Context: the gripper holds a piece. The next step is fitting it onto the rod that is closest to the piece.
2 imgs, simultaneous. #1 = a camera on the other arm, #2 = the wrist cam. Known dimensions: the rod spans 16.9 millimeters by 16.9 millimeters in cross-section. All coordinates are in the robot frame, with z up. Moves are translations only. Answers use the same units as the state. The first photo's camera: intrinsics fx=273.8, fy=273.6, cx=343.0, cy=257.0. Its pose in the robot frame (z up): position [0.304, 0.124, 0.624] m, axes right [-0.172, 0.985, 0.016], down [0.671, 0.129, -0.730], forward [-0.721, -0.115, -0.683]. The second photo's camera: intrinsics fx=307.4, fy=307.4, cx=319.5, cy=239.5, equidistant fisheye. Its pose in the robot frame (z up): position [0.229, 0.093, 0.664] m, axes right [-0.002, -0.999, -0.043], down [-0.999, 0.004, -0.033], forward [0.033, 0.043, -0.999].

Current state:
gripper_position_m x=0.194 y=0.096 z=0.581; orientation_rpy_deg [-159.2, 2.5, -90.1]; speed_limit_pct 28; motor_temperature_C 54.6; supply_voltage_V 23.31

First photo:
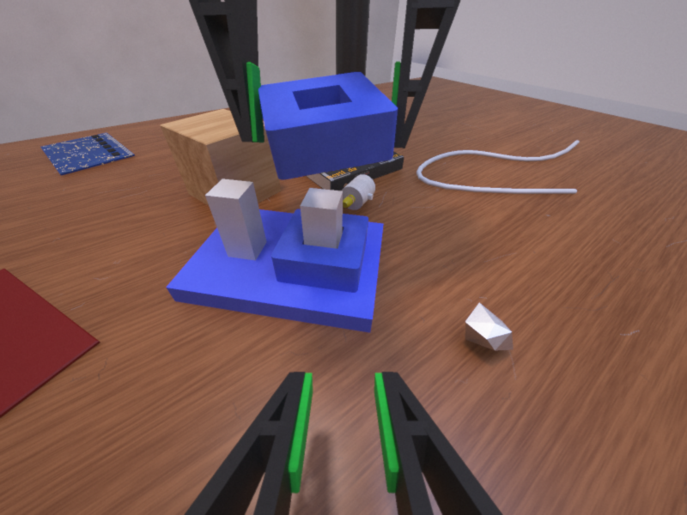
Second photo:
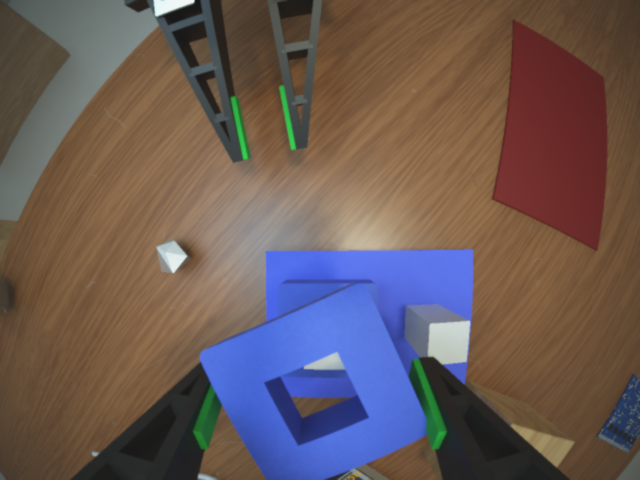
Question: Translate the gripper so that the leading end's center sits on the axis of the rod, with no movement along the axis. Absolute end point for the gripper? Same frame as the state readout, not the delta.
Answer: x=0.195 y=0.094 z=0.581

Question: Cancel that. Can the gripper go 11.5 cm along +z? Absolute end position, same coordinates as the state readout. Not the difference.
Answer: x=0.194 y=0.096 z=0.696
